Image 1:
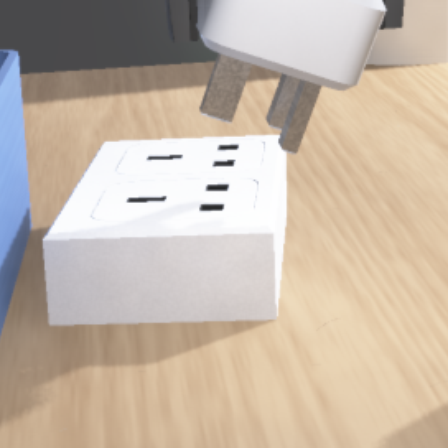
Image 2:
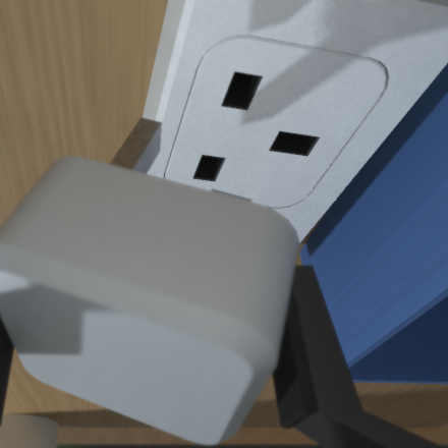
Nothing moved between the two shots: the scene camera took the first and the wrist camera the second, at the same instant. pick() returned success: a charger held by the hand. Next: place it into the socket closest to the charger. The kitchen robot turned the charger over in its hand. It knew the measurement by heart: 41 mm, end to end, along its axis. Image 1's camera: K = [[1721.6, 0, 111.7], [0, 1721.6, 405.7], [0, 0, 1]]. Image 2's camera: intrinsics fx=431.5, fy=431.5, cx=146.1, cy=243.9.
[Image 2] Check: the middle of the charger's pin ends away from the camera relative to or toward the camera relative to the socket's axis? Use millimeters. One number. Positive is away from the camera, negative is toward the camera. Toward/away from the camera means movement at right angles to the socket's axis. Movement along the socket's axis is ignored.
-6.5
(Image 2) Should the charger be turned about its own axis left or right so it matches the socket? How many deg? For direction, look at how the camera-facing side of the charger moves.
Right, 10°
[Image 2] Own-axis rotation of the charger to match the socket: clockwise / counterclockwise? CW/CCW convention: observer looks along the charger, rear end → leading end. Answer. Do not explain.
Clockwise
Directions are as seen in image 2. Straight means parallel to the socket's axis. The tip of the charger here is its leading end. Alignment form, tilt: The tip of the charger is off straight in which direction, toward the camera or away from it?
The tip is off straight by 11° away from the camera.
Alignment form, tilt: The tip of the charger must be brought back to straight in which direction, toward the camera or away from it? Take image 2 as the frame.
The tip must be brought back 11° toward the camera.
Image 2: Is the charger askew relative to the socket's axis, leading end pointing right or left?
Right
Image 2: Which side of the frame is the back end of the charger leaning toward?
Left
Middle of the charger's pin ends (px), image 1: x=243, y=126
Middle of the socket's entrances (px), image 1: x=176, y=198
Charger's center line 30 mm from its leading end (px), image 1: x=285, y=8
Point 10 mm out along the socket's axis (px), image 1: x=174, y=158
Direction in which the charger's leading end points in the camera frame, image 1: [-0.31, 0.88, 0.37]
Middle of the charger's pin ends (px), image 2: x=194, y=190
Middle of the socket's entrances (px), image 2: x=263, y=139
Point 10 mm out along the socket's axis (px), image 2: x=271, y=171
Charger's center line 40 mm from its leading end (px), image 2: x=115, y=365
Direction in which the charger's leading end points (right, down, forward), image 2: [0.35, -0.71, 0.61]
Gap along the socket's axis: 17.1 mm
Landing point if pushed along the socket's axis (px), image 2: x=188, y=133
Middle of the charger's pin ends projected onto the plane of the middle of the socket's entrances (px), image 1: x=246, y=194
